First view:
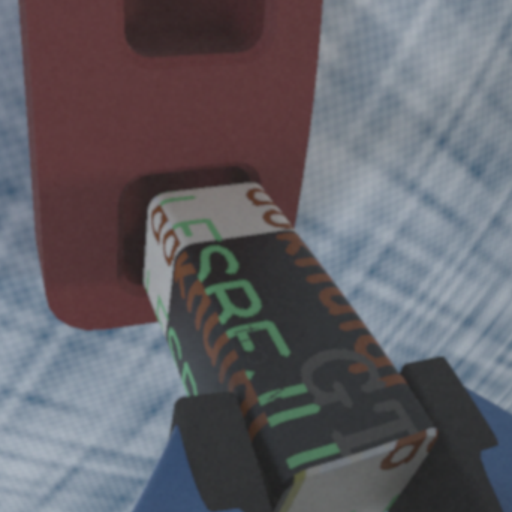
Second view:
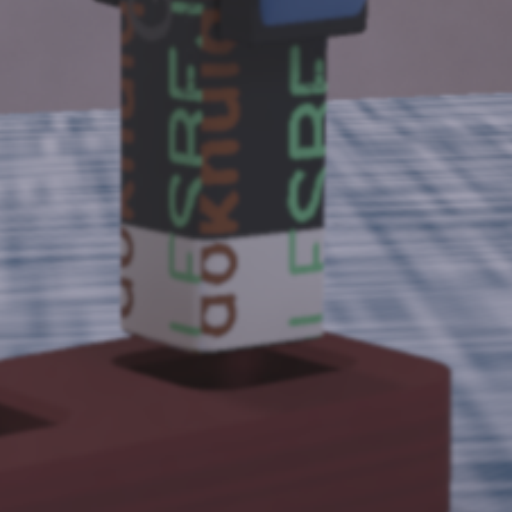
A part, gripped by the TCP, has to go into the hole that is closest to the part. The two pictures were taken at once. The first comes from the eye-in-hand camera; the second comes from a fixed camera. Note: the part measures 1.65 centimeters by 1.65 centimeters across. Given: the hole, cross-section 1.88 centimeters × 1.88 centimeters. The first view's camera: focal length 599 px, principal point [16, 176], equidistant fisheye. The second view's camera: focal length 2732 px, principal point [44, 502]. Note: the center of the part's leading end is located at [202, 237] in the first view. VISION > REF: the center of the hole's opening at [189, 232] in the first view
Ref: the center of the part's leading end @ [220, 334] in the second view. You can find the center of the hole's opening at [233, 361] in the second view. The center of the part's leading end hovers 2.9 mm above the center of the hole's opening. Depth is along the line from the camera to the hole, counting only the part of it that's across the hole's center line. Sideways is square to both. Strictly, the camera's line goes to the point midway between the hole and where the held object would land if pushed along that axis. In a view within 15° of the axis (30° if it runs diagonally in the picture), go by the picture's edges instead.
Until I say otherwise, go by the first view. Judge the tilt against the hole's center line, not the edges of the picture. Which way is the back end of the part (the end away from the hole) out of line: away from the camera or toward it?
Away from the camera

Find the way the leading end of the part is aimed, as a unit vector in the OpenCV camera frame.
[-0.08, -0.49, 0.87]

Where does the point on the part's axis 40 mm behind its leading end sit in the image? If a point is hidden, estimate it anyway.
[331, 481]

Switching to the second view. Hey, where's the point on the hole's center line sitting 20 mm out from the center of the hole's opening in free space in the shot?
[229, 171]

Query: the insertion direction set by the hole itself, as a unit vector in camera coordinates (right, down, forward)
[0.04, 0.96, 0.28]

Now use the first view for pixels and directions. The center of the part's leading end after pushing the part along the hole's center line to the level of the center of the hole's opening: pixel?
[195, 226]

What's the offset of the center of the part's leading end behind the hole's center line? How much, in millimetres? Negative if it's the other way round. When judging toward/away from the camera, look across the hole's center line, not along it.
0

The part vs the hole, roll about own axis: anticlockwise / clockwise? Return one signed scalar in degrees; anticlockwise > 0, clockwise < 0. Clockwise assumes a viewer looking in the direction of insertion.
0

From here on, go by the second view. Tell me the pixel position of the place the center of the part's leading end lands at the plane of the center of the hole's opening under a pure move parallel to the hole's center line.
[221, 361]

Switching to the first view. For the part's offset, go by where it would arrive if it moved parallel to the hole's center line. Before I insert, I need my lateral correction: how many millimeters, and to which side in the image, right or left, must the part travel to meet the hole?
1 mm, left

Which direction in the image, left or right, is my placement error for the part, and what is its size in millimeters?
Right, 1 mm

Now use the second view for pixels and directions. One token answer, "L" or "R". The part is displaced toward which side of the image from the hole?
L

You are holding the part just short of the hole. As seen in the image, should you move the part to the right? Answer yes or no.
Yes
